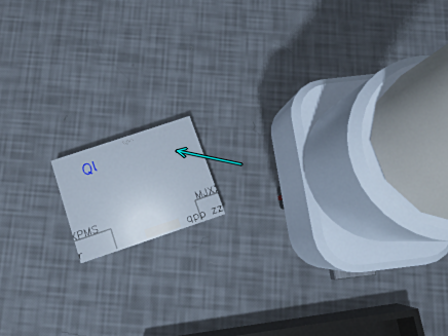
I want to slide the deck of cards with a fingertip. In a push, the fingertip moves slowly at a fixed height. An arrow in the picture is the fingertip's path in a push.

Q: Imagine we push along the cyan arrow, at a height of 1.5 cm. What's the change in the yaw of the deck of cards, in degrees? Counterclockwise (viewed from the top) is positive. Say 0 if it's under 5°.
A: 11

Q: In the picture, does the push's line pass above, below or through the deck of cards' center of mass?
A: Above it

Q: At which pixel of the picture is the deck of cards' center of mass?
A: (137, 188)

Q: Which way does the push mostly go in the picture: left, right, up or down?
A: left

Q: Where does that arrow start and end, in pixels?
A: From (241, 164) to (177, 150)
